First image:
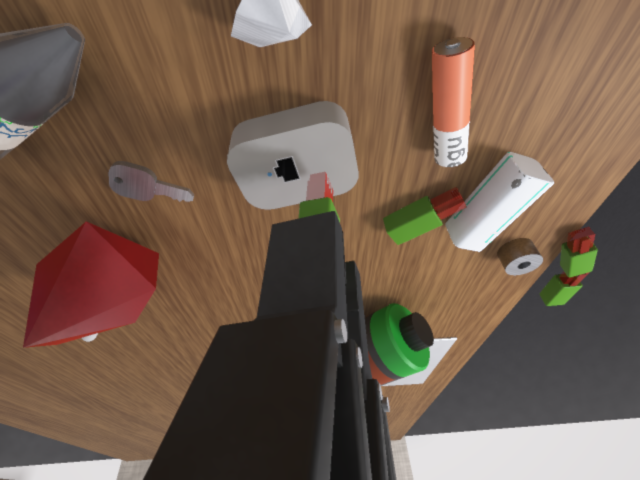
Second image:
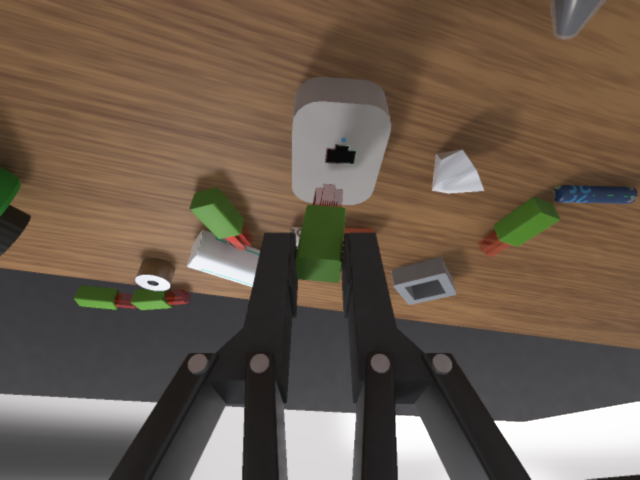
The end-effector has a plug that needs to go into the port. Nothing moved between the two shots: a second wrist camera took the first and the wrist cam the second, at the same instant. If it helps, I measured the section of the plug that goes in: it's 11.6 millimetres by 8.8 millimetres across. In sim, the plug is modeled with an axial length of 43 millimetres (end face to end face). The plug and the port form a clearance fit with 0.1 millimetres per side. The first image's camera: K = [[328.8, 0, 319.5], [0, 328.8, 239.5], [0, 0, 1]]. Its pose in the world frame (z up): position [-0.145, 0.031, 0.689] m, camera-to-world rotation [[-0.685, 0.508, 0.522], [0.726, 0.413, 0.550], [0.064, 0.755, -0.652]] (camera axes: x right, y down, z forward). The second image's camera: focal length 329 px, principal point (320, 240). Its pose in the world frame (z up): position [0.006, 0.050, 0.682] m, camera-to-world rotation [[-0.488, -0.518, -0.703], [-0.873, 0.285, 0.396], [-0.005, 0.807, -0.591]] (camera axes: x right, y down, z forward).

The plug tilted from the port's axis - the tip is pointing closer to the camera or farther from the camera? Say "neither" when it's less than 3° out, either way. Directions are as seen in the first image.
closer
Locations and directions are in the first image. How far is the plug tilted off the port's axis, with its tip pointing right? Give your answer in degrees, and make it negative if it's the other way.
6
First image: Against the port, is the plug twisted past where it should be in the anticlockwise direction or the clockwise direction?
anticlockwise
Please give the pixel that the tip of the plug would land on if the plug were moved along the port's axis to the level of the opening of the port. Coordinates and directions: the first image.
(320, 169)
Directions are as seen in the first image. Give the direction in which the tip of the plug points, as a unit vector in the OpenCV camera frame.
[0.04, -0.84, 0.54]
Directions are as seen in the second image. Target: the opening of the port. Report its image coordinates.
(340, 156)
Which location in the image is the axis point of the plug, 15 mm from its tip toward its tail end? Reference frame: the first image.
(320, 210)
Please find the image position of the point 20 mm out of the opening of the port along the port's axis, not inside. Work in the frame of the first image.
(288, 201)
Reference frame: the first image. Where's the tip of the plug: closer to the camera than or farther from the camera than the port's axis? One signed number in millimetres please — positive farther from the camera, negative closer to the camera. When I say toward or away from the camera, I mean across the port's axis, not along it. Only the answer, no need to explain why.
0.5
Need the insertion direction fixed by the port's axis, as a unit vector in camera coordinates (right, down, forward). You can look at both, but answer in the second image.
[0.00, -0.81, 0.59]
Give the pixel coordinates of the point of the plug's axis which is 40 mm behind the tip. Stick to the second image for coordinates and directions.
(318, 264)
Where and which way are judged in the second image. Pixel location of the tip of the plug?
(329, 194)
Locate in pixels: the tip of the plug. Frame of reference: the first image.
(322, 182)
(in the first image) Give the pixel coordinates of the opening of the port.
(288, 169)
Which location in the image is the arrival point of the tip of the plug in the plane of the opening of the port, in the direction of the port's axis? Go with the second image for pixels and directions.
(329, 180)
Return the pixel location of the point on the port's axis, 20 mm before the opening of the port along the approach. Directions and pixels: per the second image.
(342, 191)
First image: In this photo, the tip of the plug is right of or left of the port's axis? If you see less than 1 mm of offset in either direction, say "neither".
right
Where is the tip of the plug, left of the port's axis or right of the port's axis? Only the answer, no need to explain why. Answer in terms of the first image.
right
